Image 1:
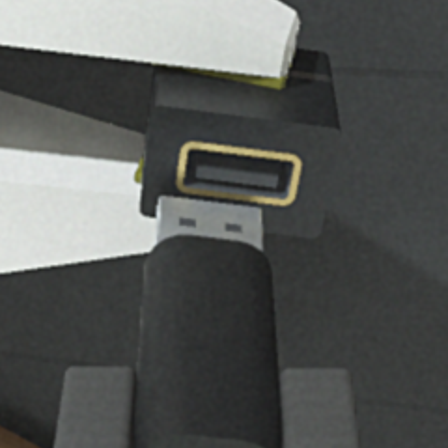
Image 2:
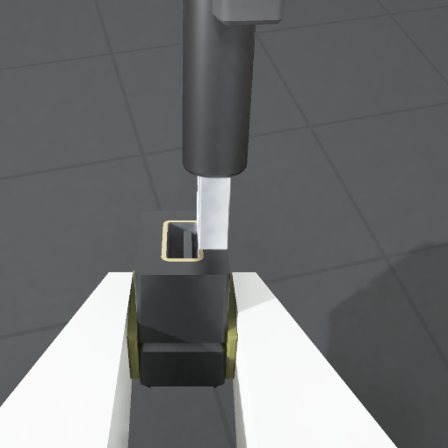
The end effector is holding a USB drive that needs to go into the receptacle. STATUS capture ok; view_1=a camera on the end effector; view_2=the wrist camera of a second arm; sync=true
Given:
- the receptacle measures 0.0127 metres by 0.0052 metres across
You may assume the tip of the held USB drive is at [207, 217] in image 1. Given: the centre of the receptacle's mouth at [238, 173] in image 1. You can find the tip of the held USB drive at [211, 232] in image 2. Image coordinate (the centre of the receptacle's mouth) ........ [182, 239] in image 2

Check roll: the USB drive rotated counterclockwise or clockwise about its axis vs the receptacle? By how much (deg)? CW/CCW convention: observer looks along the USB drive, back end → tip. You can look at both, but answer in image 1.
0°

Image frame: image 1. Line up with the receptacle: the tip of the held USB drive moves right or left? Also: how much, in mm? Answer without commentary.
Right, 3.7 mm

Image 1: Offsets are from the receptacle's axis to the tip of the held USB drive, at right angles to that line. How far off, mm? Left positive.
3.7 mm
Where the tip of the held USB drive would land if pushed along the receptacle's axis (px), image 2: [210, 248]
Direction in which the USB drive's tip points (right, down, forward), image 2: [0.00, 0.86, 0.51]
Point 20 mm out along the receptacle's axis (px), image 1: [241, 261]
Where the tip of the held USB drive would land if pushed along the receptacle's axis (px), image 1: [207, 205]
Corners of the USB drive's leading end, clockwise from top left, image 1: [159, 194], [261, 207], [255, 240], [154, 228]
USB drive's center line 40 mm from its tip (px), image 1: [208, 425]
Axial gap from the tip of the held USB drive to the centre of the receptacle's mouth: 3.0 mm
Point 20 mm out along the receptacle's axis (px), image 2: [182, 122]

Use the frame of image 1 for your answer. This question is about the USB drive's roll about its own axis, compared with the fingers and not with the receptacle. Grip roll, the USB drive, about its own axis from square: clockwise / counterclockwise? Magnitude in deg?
Clockwise, 8°

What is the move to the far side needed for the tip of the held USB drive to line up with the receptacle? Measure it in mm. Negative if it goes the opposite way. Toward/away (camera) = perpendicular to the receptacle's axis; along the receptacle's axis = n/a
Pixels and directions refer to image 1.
-4.1

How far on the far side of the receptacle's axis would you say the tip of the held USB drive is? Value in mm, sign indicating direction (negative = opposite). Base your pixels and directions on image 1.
+4.1

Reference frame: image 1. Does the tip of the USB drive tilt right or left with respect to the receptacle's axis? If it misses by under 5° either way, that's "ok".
ok

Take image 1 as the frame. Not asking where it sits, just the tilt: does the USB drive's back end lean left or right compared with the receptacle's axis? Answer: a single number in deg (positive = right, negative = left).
0

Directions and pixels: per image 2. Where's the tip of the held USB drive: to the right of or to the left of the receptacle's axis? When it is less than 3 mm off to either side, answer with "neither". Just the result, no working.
Right

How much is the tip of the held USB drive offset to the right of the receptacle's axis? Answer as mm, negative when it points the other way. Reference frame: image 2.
+4.7

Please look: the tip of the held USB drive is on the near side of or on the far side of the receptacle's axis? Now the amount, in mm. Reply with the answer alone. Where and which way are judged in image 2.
Near side, 2.8 mm

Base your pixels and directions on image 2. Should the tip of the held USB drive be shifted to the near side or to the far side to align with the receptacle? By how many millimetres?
Far side, 2.8 mm
